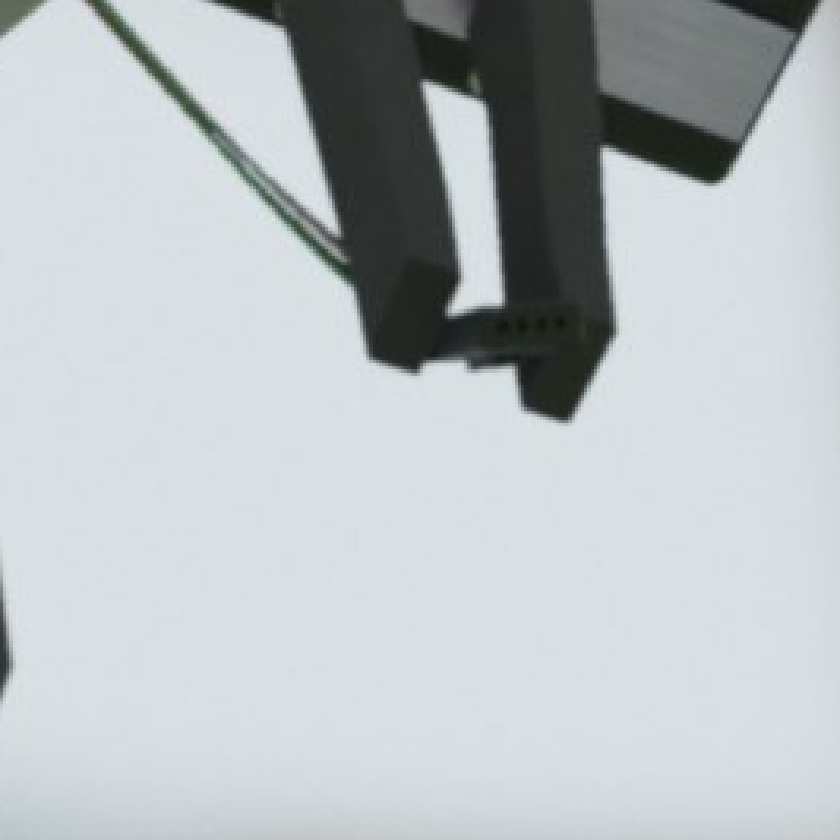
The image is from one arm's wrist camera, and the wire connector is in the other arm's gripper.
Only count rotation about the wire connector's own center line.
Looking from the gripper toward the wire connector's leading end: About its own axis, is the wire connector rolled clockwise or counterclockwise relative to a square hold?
Clockwise

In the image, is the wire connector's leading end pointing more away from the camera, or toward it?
Toward

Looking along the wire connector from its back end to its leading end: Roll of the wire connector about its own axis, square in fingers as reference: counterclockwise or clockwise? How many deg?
21 degrees clockwise

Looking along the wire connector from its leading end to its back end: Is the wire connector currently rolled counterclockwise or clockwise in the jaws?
Counterclockwise

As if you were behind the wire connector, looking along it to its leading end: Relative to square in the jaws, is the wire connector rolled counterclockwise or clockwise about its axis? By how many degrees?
21 degrees clockwise
